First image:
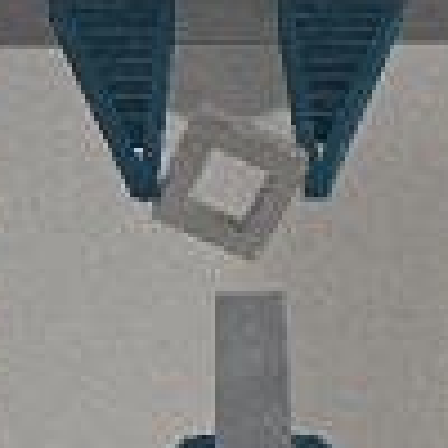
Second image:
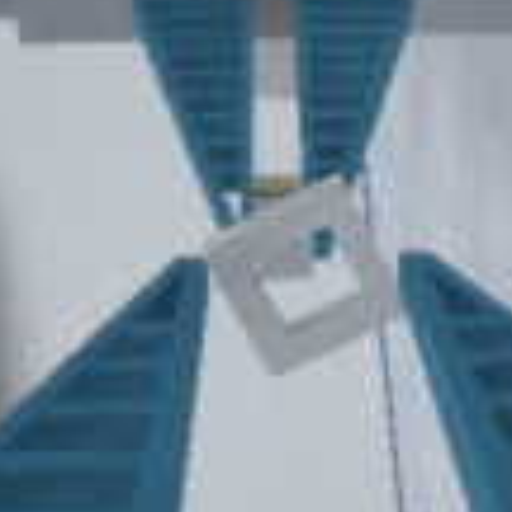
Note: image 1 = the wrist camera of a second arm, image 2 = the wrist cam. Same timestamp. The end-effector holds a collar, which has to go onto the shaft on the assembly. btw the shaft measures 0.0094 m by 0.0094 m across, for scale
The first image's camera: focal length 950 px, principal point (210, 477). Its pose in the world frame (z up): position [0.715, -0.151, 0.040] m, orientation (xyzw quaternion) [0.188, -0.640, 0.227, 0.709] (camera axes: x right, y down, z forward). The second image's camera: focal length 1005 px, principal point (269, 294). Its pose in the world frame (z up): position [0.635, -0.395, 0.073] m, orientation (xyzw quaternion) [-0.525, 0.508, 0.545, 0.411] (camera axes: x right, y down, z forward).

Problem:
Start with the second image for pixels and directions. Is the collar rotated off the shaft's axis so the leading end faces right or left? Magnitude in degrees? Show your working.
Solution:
Leading end at (304, 270)
10 mm back along its center line: (310, 299)
If it were straight, that would be at (307, 281)
The difference has a component of 3.5 px right
At about 8.68 px/mm, that's 3.5 / 8.68 = 0.4 mm
Its rear end leans asin(0.4 / 10) = 2° that way, so its leading end points left
So: Left, 2°
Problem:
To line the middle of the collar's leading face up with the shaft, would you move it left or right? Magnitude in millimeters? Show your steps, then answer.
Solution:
Leading end at (304, 270), shaft at (281, 250)
Gap along the axis ≈ 25.1 mm
Pushed straight on, it lands at (298, 248)
Its miss has a component of 16.8 px right
Scale that way ≈ 6.69 px/mm
Offset = 16.8 / 6.69 = 2.5 mm
So: Left, 2.5 mm
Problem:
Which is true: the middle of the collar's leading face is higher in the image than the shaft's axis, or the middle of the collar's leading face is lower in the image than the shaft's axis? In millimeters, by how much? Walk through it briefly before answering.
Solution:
Leading end at (304, 270), shaft at (281, 250)
Gap along the axis ≈ 25.1 mm
Pushed straight on, it lands at (298, 248)
Its miss has a component of 2.3 px up in the image
Scale that way ≈ 6.59 px/mm
Offset = 2.3 / 6.59 = 0.3 mm
So: Higher, 0.3 mm
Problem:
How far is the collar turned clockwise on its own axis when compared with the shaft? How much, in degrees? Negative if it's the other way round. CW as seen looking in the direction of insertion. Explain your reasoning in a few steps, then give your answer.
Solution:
Across its leading end, its midline runs from (236, 303) to (372, 236)
Matched to the shaft, that would run from (227, 272) to (380, 268)
So it's rolled about 27° counterclockwise
So: -27
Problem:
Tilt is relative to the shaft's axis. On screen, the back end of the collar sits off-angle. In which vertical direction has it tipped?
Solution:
Down
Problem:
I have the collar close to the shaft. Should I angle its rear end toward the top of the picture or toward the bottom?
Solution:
Top
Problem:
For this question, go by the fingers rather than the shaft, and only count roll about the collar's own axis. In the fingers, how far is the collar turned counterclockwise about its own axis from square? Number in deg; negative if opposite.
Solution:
26
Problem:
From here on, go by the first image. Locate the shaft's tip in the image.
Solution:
(248, 310)
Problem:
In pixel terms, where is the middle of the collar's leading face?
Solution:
(229, 192)
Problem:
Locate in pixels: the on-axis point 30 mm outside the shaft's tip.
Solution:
(245, 174)
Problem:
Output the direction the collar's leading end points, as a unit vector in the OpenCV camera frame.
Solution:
[0.03, 0.69, -0.73]
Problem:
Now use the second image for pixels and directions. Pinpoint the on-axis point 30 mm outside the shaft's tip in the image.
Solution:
(284, 278)
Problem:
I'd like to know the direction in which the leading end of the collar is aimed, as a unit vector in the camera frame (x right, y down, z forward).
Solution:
[-0.04, -0.36, 0.93]
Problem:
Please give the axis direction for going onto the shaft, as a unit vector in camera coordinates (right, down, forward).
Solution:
[0.00, -0.16, 0.99]
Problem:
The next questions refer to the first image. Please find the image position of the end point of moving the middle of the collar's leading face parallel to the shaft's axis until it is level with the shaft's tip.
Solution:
(231, 308)
